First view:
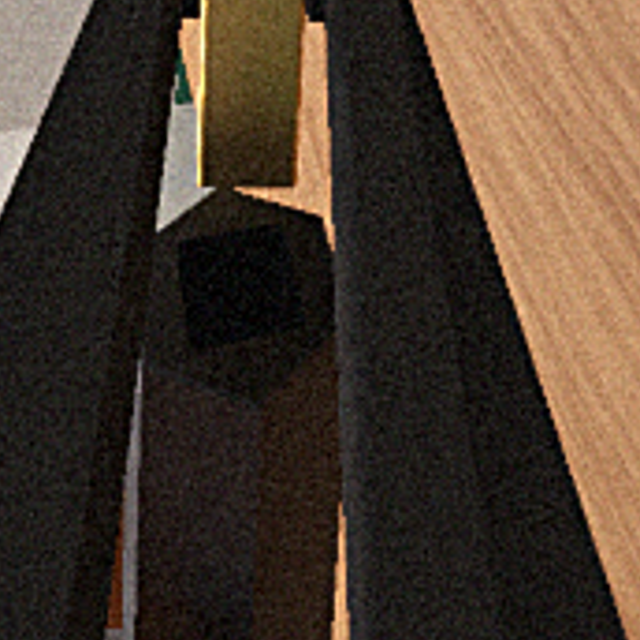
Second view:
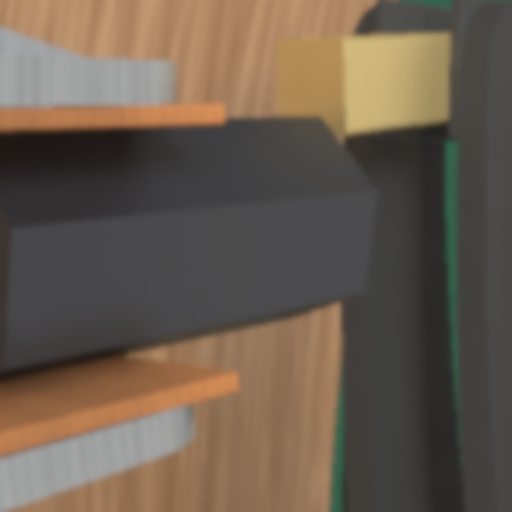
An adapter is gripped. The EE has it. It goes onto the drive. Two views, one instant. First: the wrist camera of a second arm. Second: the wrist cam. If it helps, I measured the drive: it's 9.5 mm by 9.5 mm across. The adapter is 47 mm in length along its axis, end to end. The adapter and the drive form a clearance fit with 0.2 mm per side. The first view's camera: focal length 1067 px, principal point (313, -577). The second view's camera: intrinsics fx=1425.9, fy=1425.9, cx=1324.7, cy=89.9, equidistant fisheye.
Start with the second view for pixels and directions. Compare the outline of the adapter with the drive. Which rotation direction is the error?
Clockwise
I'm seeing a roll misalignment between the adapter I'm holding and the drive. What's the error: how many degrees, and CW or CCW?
13° CW
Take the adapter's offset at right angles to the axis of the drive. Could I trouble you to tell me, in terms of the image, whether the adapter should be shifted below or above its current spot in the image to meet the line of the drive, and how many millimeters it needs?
Above, 12.6 mm
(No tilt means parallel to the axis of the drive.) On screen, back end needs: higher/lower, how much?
Lower, 3°
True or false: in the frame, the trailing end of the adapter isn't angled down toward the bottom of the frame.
True
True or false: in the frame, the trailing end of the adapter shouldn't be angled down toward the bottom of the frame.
False
